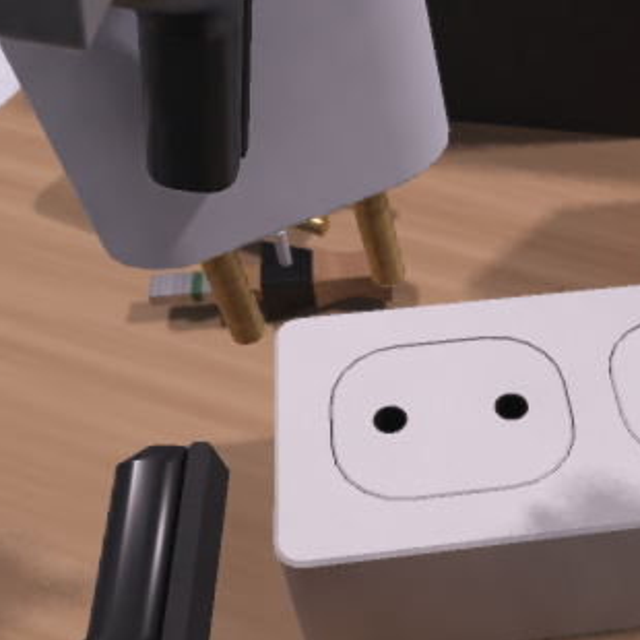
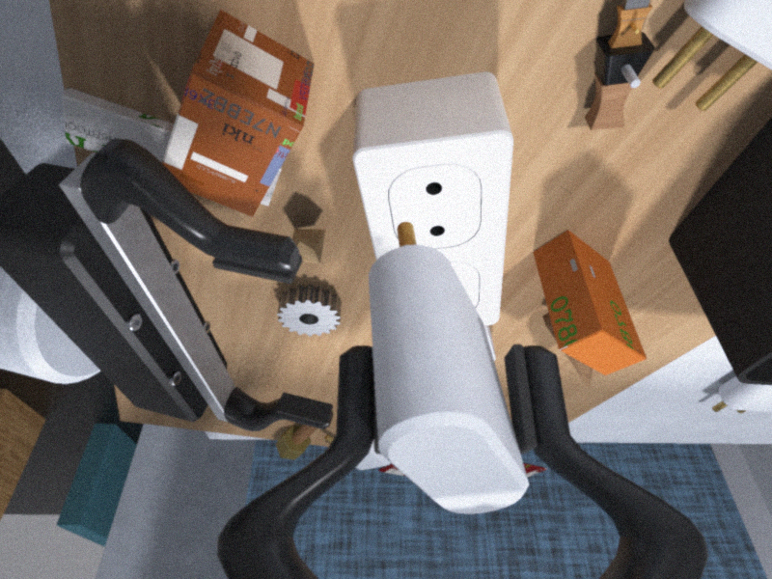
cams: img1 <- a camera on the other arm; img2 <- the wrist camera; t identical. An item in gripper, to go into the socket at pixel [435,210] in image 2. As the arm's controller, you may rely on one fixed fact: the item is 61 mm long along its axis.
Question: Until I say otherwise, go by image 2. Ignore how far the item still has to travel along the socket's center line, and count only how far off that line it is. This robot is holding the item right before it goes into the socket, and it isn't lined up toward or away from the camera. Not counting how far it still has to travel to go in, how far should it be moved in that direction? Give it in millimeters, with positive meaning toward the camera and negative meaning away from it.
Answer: -16.3 mm

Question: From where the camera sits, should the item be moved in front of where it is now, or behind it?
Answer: behind

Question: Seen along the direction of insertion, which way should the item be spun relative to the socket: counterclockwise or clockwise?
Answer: It should be spun clockwise.

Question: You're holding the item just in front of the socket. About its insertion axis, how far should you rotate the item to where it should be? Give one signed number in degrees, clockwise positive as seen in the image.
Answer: +18°

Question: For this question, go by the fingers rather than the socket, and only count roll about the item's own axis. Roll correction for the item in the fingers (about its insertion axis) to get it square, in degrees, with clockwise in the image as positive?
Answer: 27°

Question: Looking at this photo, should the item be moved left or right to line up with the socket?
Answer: It should be moved right.

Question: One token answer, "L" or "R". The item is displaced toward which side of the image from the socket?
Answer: L

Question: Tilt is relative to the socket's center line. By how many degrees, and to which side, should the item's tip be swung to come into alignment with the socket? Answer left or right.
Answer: 4 degrees, right

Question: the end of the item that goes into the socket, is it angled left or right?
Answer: left

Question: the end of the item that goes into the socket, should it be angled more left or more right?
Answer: right

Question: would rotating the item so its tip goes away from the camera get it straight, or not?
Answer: no

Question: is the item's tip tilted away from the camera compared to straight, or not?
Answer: yes

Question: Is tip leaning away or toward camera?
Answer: away
